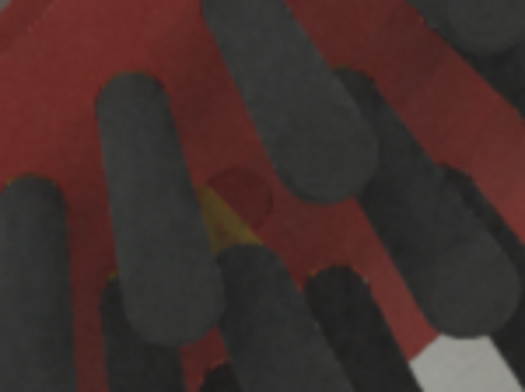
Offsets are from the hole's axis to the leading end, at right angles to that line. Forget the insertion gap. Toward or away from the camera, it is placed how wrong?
Too much toward the camera
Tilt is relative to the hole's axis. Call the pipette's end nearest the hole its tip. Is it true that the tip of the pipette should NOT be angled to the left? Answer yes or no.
yes
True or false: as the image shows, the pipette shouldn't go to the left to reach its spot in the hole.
True
